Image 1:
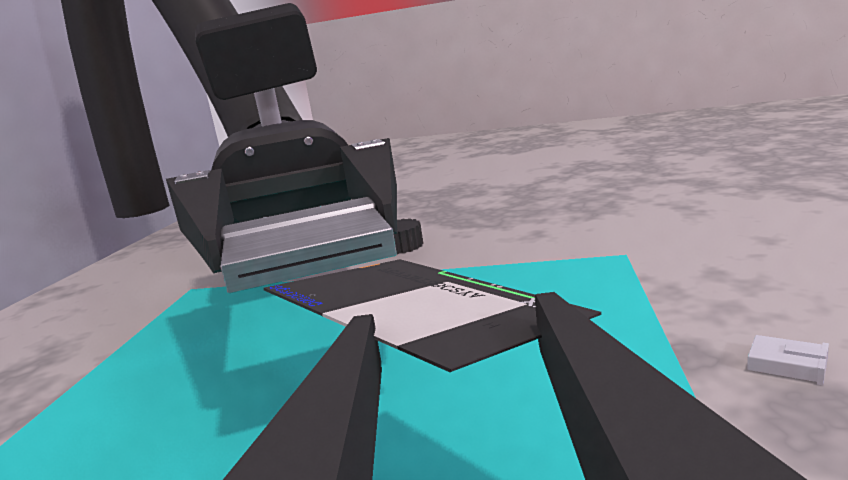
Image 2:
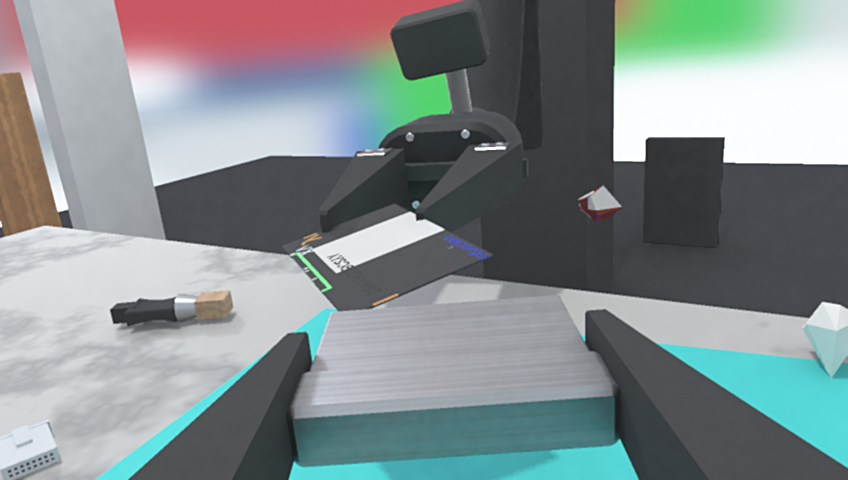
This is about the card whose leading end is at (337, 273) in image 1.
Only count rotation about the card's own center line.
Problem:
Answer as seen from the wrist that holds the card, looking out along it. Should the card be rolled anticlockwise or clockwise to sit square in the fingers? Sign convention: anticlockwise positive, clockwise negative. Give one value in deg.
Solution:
8
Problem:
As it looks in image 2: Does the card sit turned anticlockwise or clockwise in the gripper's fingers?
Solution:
Anticlockwise
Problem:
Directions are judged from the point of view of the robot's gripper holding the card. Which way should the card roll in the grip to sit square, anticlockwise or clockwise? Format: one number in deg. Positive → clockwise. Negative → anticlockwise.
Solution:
-8
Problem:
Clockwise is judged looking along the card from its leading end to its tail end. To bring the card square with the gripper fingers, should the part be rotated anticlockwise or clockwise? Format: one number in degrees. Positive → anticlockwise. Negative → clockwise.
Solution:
-8
